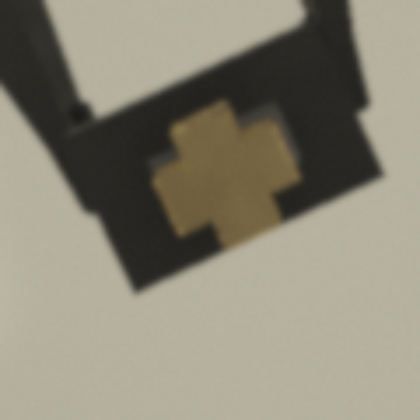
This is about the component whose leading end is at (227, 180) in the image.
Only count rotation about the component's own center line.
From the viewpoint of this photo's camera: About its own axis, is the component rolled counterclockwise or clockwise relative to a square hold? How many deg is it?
counterclockwise, 4.1 degrees
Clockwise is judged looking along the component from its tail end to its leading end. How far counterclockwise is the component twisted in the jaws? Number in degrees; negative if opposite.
-4.1
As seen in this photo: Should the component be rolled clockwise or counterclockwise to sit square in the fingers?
clockwise
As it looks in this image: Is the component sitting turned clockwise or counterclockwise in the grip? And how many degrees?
counterclockwise, 4.1 degrees
